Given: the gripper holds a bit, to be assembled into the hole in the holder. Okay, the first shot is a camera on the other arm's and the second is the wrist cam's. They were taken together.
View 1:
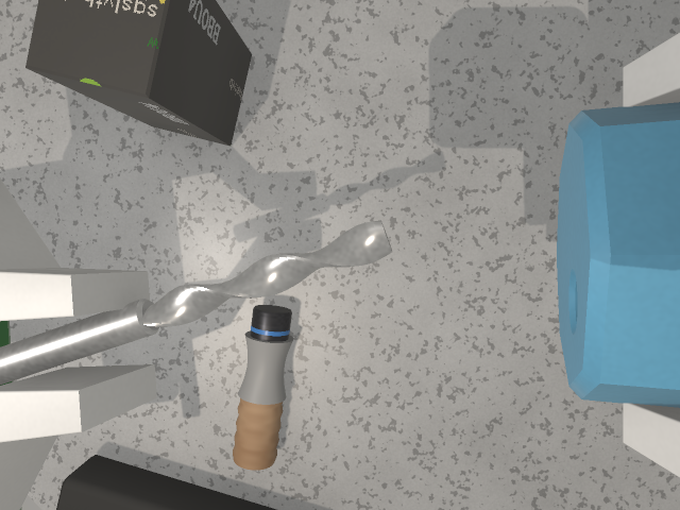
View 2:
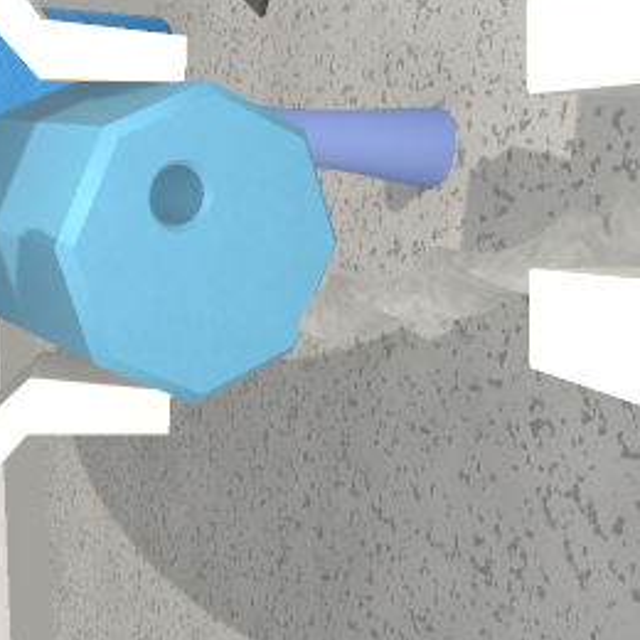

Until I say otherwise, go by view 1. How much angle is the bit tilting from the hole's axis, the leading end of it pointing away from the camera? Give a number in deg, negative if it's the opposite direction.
10
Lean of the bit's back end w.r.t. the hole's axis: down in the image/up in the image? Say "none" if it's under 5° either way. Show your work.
Leading end at [386, 236]
50 mm back along its center line: [87, 336]
If it were straight, that would be at [115, 240]
The difference has a component of 94.0 px down in the image
At about 5.91 px/mm, that's 94.0 / 5.91 = 15.9 mm
Its back end leans asin(15.9 / 50) = 19° that way, so its leading end points up in the image
So: Down
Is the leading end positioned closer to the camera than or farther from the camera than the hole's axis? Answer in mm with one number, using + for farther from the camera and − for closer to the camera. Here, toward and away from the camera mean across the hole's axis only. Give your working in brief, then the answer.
View 1: leading end at [386, 236], hole at [572, 301]
View 2: leading end at [319, 310], hole at [180, 196]
Let g be the gap along the axis, d the offset away from view 1's camera, and s the offset downward in view 1
s ≈ -8.5 mm
In view 1 it looks 23.9 mm out along the axis: 0.99 g + 0.11 d + 0.01 s = 23.9
In view 2 it looks 14.3 mm out along the axis: 0.56 g + 0.81 d - 0.15 s = 14.3
Solving: g = 24.3 mm, d = -0.7 mm
So: -0.7
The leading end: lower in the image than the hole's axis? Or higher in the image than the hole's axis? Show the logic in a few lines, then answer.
Leading end at [386, 236], hole at [572, 301]
Gap along the axis ≈ 24.2 mm
Pushed straight in, it lands at [573, 234]
Its miss has a component of 67.3 px up in the image
Scale that way ≈ 7.89 px/mm
Offset = 67.3 / 7.89 = 8.5 mm
So: Higher
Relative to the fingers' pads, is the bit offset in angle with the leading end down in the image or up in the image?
Up
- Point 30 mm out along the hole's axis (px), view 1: [349, 294]
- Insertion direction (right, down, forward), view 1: [0.94, 0.00, -0.34]
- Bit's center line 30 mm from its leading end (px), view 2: [547, 259]
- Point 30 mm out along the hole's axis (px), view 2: [374, 229]
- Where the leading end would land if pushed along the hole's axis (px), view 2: [174, 269]
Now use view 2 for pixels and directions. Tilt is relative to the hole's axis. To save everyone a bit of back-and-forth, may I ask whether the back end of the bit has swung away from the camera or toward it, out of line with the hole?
Toward
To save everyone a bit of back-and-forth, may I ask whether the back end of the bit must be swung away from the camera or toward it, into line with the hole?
Away
